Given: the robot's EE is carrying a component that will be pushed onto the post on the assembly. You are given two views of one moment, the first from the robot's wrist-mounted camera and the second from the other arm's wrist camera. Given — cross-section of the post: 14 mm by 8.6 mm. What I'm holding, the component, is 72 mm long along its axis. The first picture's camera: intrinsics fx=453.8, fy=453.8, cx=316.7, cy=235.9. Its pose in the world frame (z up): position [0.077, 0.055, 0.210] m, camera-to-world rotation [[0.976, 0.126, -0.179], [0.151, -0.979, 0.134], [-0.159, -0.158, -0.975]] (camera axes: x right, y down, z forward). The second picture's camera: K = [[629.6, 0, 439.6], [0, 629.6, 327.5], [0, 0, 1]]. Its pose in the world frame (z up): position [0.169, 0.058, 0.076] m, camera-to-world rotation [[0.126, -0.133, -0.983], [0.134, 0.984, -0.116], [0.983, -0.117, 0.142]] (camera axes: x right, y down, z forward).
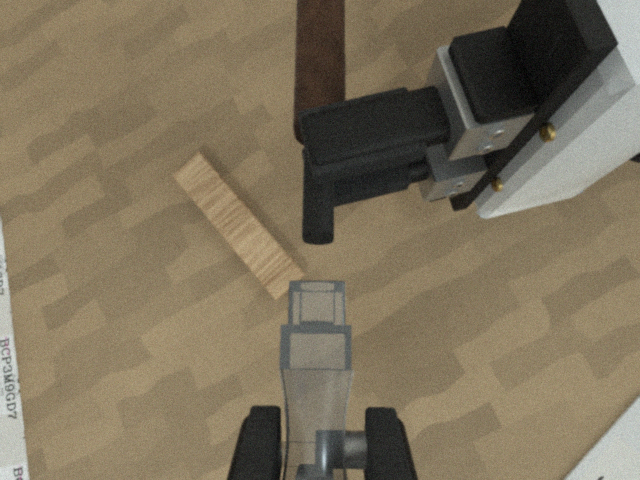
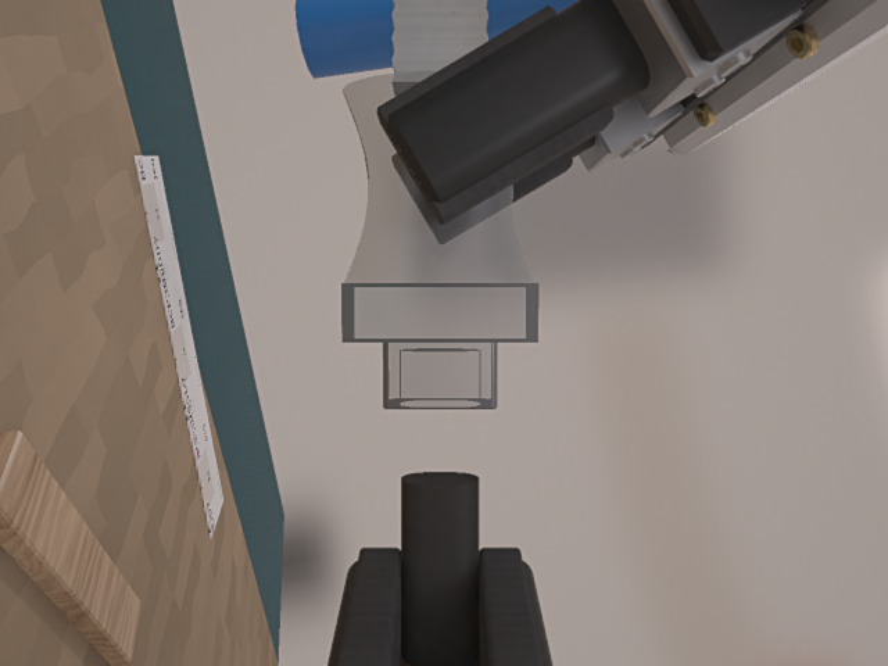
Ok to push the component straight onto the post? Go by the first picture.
Yes. It's lined up and straight, so push it straight on.

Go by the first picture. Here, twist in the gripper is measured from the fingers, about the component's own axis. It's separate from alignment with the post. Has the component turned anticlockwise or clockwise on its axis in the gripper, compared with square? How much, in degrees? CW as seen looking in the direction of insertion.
0°

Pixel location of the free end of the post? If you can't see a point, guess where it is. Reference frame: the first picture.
(318, 238)

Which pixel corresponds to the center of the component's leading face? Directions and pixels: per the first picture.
(317, 286)

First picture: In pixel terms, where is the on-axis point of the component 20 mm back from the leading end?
(316, 365)

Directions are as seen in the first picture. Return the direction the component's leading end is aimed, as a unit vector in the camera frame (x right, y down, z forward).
[0.01, -0.96, 0.27]

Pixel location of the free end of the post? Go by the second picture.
(440, 478)

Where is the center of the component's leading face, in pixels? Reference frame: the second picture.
(440, 403)

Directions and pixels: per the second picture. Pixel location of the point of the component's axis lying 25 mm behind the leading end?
(440, 262)

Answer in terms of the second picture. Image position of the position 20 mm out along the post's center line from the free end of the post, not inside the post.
(440, 366)

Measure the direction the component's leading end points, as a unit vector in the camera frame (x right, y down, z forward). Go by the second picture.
[0.00, 1.00, 0.02]

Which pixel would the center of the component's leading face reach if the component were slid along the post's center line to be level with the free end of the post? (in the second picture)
(440, 478)

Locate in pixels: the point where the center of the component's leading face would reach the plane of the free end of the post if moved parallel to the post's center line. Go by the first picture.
(318, 238)

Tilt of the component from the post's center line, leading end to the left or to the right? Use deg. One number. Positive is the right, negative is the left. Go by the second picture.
0
